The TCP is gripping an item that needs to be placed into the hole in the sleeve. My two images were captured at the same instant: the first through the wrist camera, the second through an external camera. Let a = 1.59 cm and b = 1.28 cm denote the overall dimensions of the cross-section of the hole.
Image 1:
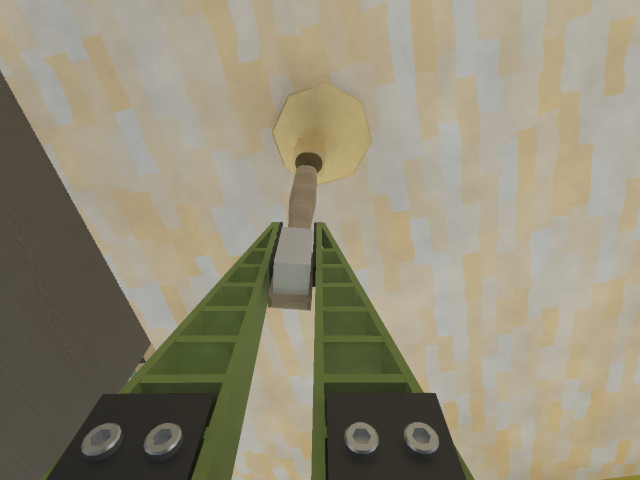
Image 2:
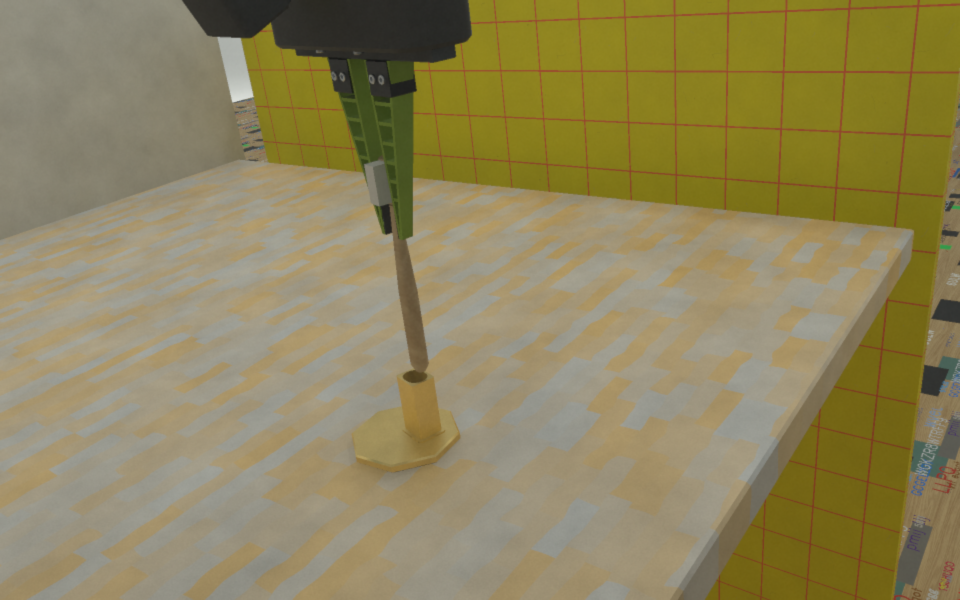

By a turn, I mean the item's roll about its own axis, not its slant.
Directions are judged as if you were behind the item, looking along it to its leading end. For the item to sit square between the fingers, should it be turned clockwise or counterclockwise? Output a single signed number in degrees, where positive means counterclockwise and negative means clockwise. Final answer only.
5
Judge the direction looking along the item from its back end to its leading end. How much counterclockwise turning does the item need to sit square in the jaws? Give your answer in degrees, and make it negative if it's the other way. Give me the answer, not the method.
5
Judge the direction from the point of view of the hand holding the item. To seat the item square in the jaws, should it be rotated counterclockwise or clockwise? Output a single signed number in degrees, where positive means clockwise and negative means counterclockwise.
-5
